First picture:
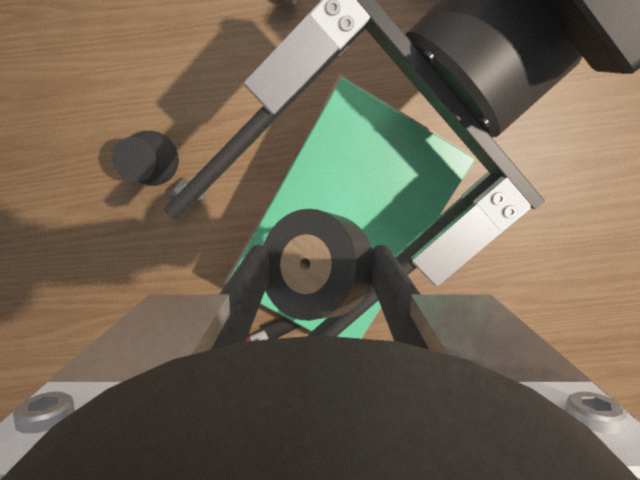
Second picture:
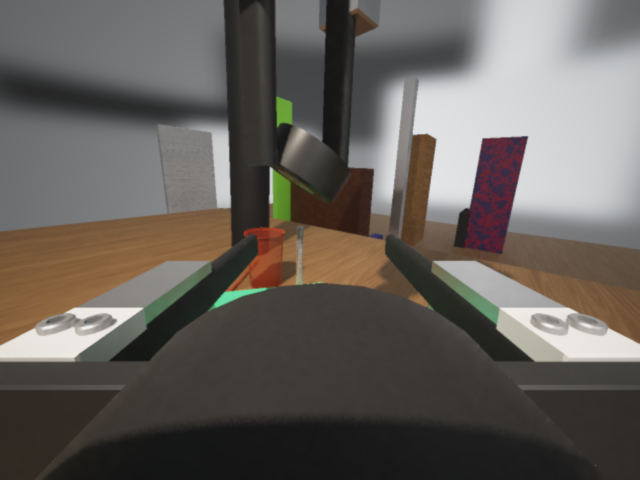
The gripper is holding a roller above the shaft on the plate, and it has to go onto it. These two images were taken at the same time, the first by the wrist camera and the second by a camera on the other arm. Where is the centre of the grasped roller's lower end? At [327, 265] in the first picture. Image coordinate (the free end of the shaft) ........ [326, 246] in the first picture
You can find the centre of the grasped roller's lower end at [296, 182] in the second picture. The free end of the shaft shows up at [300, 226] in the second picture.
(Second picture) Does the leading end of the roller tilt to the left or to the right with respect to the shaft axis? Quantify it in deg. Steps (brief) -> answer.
Leading end at [296, 182]
10 mm back along its center line: [307, 164]
If it were straight, that would be at [296, 159]
The difference has a component of 11.5 px to the right
At about 2.16 px/mm, that's 11.5 / 2.16 = 5.3 mm
Its tail end leans asin(5.3 / 10) = 32° that way, so its leading end points to the left
Answer: left, 32°
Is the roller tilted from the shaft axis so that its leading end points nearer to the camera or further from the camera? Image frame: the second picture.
nearer
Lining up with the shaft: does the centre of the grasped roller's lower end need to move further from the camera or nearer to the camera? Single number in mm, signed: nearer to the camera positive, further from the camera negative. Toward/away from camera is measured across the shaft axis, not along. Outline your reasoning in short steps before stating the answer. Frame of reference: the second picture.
The second picture: leading end at [296, 182], shaft at [300, 226]
The first picture: leading end at [327, 265], shaft at [326, 246]
Let g be the gap along the axis, d the offset away from the second picture's camera, and s the offset to the right in the second picture
s ≈ -2.1 mm
In the second picture it looks 20.9 mm out along the axis: 0.97 g + 0.22 d = 20.9
In the first picture it looks 0.0 mm across the axis (right is positive): -0.7 d - 0.71 s = 0.0
Solving: g = 21.1 mm, d = 2.1 mm
Answer: +2.1
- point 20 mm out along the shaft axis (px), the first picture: [326, 257]
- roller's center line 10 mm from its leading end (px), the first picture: [314, 264]
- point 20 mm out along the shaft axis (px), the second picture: [300, 184]
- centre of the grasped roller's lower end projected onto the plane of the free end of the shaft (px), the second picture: [295, 225]
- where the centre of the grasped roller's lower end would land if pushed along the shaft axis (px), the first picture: [326, 252]
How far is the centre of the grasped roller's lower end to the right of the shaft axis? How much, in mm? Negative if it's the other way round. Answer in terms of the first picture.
+0.2
